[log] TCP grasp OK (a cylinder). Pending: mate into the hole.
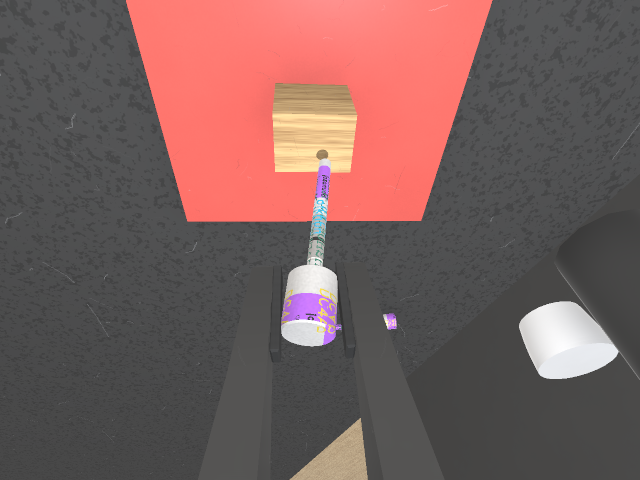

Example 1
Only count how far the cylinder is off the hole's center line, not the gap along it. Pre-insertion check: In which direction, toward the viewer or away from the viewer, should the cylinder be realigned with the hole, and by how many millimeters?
Away from the viewer, 8.7 mm

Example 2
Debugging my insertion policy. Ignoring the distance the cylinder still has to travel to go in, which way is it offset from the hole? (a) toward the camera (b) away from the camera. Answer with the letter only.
a

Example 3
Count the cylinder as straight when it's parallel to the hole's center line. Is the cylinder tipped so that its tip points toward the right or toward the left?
Its tip points toward the right.

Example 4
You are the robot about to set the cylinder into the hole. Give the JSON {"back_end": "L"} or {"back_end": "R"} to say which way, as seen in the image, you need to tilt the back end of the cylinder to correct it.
{"back_end": "R"}

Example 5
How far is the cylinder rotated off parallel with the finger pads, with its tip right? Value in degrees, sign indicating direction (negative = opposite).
8

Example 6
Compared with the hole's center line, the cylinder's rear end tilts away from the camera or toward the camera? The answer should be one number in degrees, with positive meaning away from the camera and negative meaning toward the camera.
5

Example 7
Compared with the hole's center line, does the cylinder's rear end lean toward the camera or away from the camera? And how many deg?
away, 5°

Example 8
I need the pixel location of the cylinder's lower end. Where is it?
(325, 163)

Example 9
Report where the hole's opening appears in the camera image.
(322, 155)

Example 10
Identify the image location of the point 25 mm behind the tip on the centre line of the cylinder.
(320, 208)

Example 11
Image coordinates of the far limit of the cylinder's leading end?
(325, 168)

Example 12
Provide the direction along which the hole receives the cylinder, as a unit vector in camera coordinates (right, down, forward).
[-0.06, -0.68, 0.73]

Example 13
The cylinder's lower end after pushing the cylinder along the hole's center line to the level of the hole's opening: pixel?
(321, 137)

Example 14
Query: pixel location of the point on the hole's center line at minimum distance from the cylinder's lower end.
(325, 182)
